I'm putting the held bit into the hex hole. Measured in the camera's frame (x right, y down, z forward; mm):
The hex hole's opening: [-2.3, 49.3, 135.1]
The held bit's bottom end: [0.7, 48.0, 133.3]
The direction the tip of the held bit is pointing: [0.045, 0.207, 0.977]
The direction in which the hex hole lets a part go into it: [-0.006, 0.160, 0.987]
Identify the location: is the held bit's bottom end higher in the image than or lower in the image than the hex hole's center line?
Higher

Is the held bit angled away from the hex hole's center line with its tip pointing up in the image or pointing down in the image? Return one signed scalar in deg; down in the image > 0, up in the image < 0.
3

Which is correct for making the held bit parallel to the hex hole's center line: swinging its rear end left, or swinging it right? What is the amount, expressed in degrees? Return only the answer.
Right, 3°

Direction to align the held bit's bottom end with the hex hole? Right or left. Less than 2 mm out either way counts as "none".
Left
